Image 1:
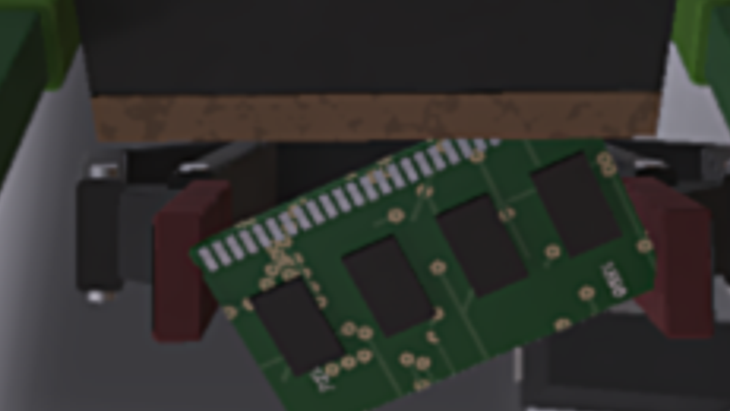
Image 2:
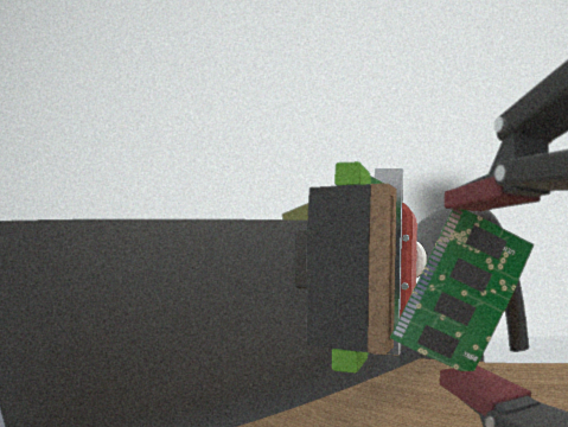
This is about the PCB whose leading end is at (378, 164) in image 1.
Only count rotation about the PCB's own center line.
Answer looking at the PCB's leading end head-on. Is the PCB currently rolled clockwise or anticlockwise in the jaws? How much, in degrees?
anticlockwise, 3.6°

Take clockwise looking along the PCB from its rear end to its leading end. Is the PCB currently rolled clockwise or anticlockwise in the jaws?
clockwise

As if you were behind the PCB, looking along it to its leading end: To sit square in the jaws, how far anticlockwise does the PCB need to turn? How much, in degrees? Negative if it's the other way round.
+3.6
